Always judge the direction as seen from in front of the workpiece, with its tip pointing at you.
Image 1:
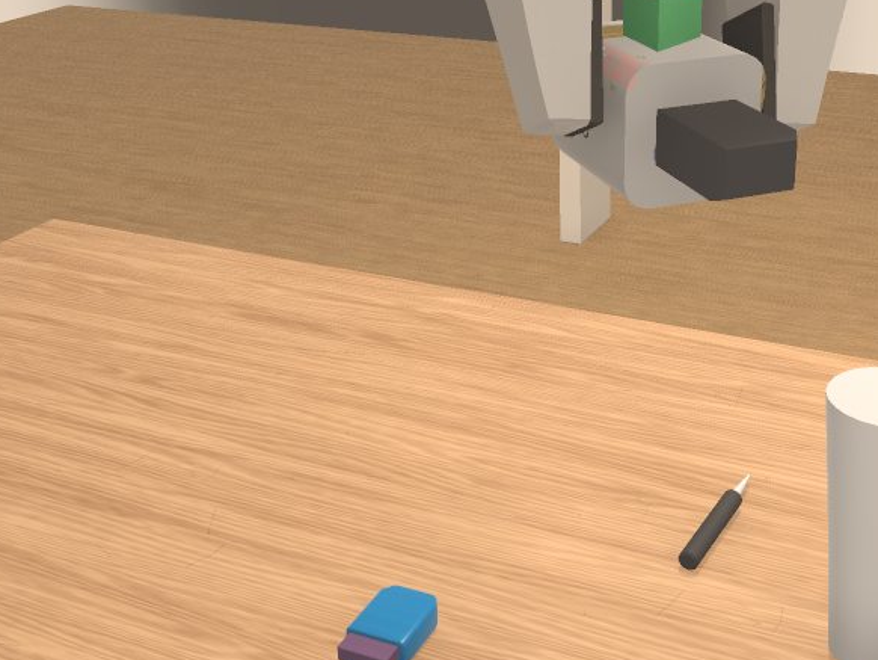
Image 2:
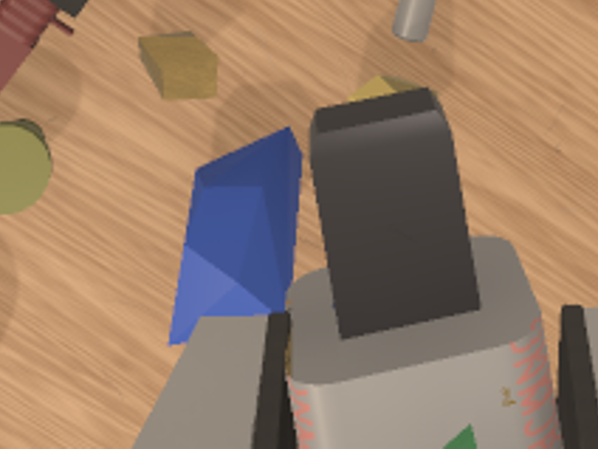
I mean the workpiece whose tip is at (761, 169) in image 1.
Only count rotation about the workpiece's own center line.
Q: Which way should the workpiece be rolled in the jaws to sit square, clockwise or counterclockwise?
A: clockwise
